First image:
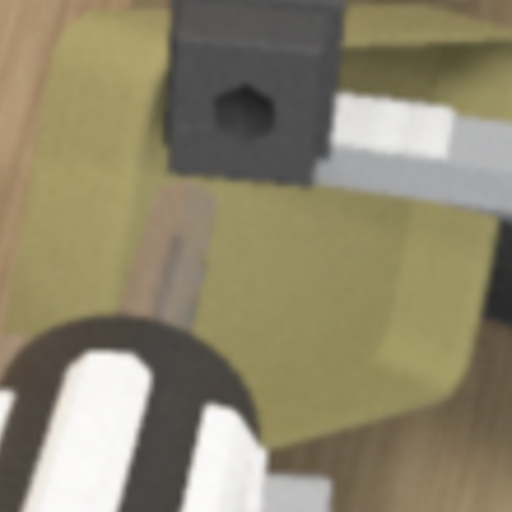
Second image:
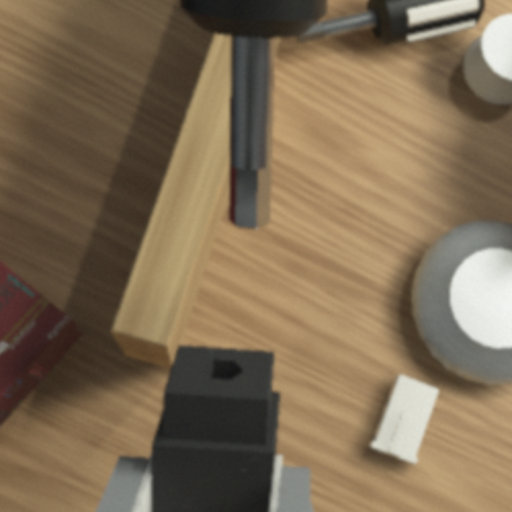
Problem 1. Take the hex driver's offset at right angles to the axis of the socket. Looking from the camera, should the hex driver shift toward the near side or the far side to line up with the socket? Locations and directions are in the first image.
Far side

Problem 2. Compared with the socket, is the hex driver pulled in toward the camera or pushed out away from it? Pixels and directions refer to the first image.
Pulled in

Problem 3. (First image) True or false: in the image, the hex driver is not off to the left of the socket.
False

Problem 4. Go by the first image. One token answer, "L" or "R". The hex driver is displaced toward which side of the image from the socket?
L

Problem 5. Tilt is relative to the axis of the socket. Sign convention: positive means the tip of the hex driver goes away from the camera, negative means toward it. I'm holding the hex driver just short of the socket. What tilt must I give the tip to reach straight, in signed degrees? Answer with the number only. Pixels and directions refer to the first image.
2.0

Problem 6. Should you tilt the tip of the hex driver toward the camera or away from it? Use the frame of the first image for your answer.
away

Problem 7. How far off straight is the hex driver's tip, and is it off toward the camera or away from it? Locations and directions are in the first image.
2.0°, toward the camera
